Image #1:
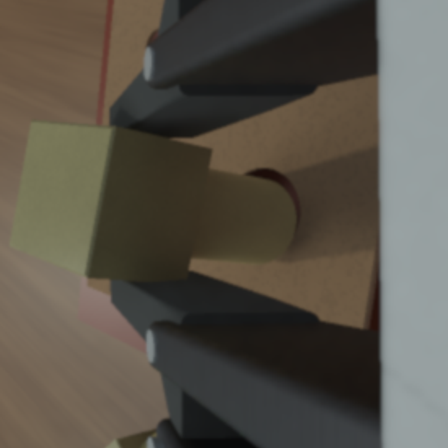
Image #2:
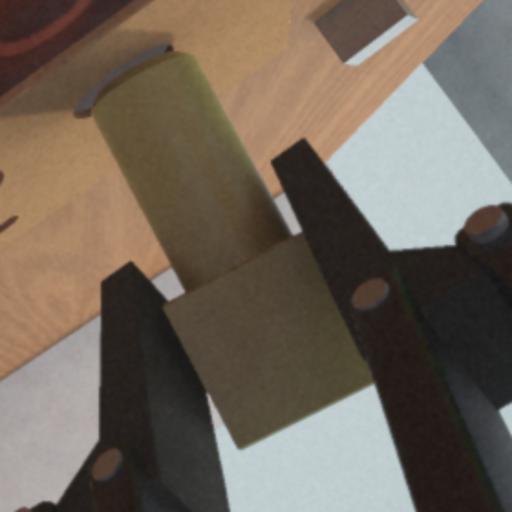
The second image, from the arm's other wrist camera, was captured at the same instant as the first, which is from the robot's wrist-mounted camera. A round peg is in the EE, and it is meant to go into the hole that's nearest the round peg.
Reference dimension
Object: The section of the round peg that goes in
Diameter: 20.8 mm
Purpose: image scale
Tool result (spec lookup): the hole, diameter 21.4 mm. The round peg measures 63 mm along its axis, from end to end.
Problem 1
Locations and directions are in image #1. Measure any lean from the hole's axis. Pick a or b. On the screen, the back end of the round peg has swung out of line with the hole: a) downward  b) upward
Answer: b

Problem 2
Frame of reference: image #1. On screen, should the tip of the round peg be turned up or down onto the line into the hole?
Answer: up

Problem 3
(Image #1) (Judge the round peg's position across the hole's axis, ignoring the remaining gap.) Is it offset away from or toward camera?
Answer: Toward

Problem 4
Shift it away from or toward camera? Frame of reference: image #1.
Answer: Away
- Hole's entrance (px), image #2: [123, 82]
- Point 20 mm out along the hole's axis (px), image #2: [187, 175]
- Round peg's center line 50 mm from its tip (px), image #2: [275, 332]
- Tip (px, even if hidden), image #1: [262, 222]
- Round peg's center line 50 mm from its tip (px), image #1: [106, 199]
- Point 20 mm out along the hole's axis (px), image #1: [205, 211]
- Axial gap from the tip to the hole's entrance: 1 mm
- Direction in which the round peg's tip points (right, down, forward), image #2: [-0.46, -0.88, 0.09]
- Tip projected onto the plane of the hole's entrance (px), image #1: [265, 222]
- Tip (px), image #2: [138, 76]
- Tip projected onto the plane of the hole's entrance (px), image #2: [134, 71]
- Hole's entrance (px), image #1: [261, 210]

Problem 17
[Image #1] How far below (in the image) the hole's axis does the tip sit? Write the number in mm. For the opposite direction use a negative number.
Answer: 3

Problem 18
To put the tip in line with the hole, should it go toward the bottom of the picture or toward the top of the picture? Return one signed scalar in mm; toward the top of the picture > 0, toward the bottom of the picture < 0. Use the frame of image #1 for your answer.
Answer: 3
